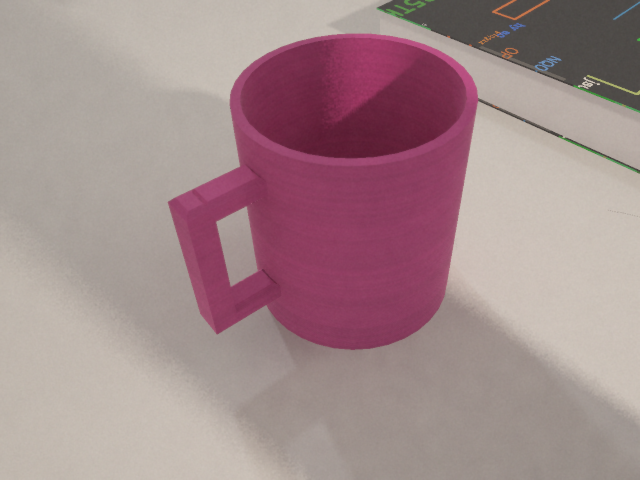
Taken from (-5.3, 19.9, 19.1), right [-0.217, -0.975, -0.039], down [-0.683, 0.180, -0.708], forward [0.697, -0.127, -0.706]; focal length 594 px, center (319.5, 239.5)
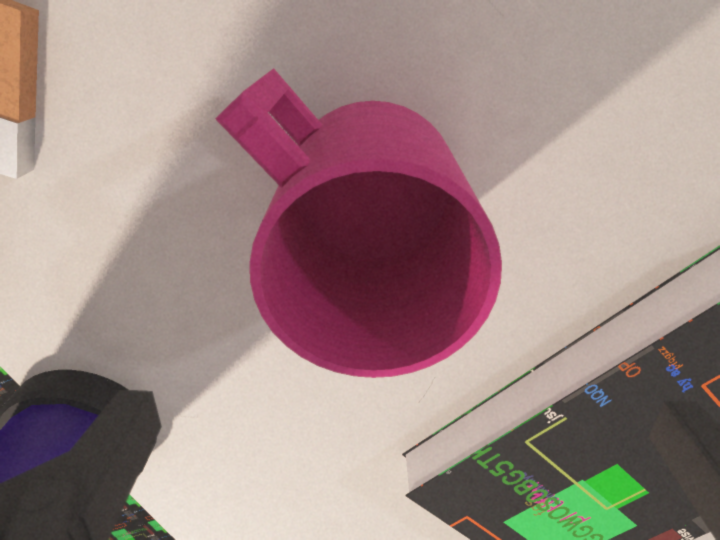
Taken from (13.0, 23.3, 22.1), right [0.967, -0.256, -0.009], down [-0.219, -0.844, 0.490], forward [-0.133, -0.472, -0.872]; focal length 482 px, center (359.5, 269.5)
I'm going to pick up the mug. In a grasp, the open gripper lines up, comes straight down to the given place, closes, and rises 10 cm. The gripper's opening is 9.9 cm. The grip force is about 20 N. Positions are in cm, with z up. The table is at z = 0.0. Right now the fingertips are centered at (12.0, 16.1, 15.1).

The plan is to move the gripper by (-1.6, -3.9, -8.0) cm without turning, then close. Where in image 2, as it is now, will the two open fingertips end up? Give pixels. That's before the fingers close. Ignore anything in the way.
(243, 334) and (499, 339)

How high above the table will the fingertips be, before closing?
7.1 cm

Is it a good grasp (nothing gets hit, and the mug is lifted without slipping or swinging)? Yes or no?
No

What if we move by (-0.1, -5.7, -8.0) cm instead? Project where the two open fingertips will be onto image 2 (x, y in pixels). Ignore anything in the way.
(294, 361) and (542, 366)

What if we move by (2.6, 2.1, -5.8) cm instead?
(289, 183) and (647, 191)

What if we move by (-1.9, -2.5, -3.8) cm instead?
(184, 385) and (518, 392)
